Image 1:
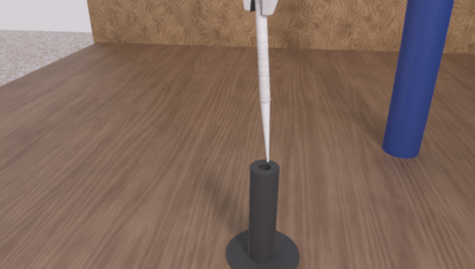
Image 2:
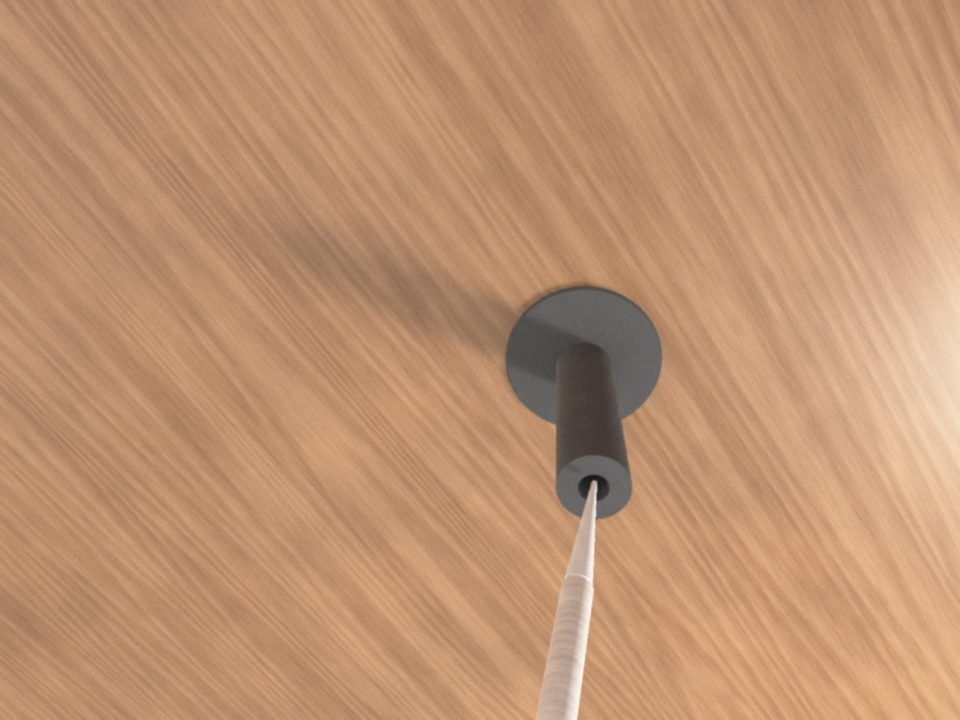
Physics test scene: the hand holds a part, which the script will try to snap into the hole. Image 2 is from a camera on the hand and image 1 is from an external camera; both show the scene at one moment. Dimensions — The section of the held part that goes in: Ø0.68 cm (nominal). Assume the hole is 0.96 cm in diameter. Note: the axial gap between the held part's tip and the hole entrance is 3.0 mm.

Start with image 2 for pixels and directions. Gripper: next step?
Swing the part's rear end 7° to the right and 3° further from the camera, pivoting on its tip. Move the part 3.9 mm further from the camera. Then push it straight in.
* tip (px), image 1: [267, 161]
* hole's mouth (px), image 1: [264, 166]
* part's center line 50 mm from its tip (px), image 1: [265, 98]
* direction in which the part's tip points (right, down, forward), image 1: [0.07, 0.94, 0.33]
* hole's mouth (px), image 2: [593, 488]
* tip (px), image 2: [594, 482]
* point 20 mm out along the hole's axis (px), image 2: [597, 528]
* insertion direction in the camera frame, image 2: [0.11, -0.40, 0.91]
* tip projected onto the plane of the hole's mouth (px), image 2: [593, 477]
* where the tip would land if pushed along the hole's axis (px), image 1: [267, 164]
